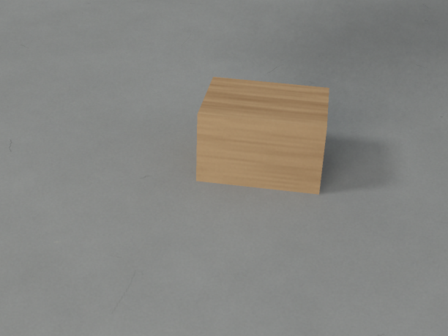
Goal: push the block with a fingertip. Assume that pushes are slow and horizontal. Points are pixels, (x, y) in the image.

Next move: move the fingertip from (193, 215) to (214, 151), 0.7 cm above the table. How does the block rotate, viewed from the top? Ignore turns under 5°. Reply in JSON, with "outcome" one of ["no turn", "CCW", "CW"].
{"outcome": "CW"}
